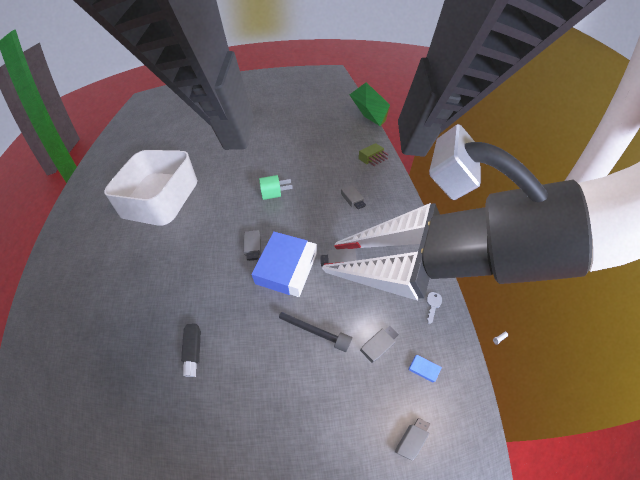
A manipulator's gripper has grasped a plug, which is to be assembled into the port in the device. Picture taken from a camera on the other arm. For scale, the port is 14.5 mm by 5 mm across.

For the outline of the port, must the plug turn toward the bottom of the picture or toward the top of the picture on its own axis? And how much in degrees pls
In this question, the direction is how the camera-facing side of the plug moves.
Can't tell exactly from this view: probably between 20.0° up and 18.0° down. A closer look or another angle would help.
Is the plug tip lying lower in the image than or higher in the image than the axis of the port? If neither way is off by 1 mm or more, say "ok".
ok
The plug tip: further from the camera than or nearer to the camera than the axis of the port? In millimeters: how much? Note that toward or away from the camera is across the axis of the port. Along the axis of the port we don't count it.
Unclear from this view: probably between 9.0 mm nearer and 18.0 mm further. I'd look again from closer, or from another side.
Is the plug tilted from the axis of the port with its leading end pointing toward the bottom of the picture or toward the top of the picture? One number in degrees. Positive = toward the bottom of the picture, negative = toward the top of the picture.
+20.6
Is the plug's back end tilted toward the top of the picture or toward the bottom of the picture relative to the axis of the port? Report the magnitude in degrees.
Up, 20.6°
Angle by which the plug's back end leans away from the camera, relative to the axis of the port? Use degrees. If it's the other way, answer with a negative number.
+2.3
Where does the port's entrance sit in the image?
(312, 258)
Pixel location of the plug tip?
(320, 260)
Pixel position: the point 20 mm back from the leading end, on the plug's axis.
(338, 258)
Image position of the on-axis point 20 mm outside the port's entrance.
(329, 262)
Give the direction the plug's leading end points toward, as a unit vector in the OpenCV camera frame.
[-0.99, 0.10, 0.10]
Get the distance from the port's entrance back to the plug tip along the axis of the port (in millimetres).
9.9 mm
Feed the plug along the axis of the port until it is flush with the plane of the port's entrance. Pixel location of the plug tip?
(312, 258)
